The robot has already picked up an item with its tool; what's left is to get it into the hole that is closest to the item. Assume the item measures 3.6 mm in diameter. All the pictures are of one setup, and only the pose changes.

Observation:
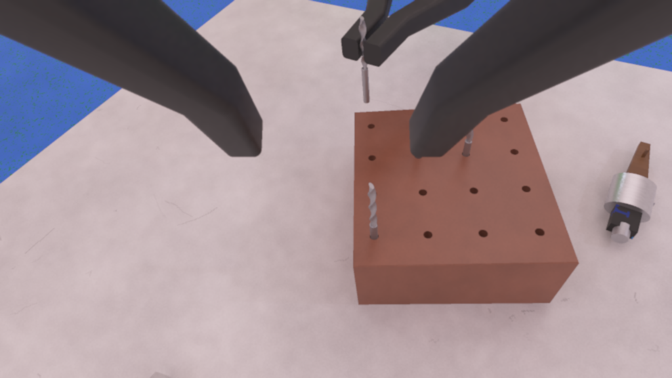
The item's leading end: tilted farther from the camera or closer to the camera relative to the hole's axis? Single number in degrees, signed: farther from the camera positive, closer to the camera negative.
+1
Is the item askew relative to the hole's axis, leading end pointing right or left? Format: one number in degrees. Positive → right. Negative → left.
0
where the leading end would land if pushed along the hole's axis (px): (367, 123)
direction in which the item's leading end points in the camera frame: [0.10, 0.60, 0.79]
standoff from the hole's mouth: 16.0 mm

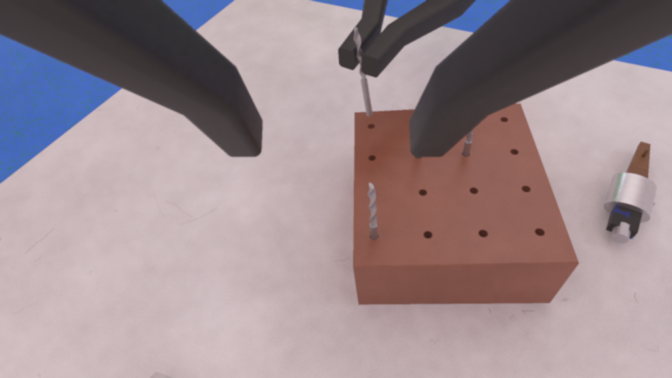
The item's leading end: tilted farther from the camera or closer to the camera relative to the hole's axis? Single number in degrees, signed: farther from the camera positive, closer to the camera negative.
-7
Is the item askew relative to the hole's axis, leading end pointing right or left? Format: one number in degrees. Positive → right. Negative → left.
+5
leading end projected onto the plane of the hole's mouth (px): (370, 127)
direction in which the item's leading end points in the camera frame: [0.19, 0.70, 0.68]
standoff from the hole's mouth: 9.4 mm
